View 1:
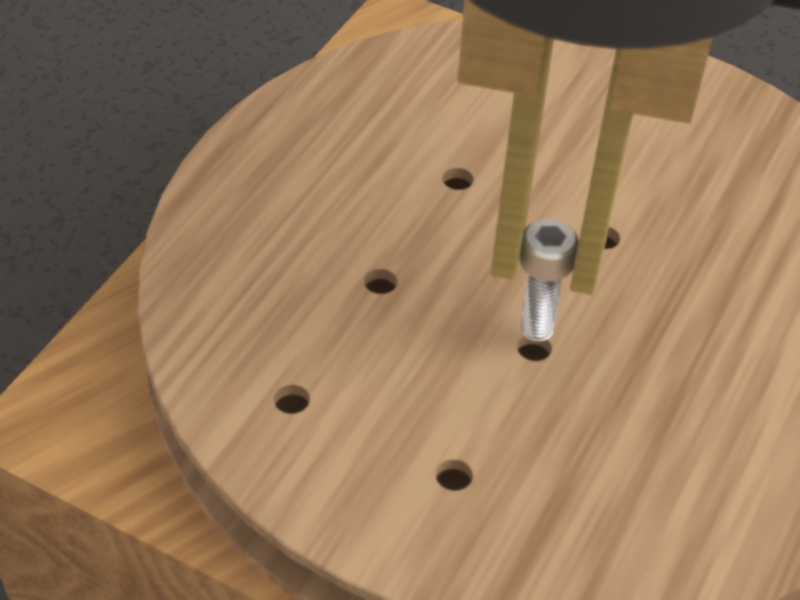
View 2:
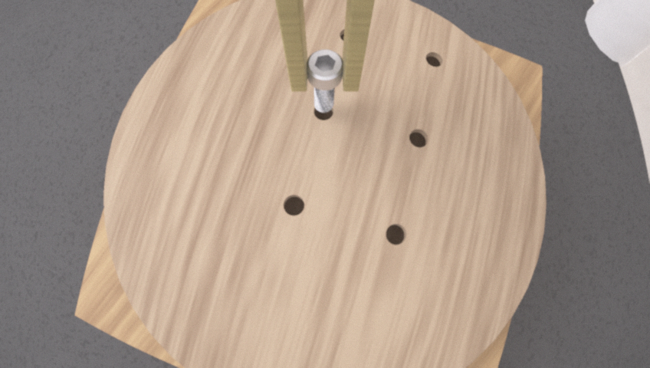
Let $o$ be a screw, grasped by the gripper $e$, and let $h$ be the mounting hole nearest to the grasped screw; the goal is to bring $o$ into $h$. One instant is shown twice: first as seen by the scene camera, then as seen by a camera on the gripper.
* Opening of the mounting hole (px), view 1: (534, 347)
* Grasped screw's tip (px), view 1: (536, 329)
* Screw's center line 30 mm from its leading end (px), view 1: (549, 242)
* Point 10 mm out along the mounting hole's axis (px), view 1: (538, 320)
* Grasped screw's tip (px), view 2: (323, 104)
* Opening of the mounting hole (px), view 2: (323, 111)
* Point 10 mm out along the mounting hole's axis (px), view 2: (323, 100)
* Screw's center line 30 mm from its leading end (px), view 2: (325, 65)
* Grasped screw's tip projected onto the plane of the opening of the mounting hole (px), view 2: (323, 111)
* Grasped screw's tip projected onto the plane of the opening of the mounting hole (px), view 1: (533, 347)
